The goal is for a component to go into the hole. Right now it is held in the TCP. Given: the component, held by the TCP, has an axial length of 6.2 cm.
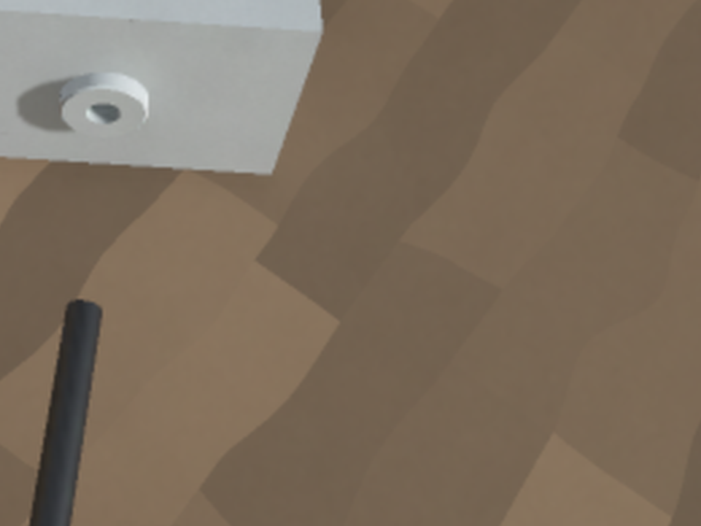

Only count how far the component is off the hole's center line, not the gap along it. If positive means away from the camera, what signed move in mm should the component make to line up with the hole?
+7.6 mm
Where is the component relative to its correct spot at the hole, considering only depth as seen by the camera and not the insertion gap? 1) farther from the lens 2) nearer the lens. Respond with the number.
2
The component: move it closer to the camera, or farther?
Farther
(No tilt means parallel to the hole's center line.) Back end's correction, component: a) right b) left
a
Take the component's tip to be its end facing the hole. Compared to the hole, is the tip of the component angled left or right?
Right.
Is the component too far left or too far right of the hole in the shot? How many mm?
Left, 1.8 mm
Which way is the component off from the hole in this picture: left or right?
left
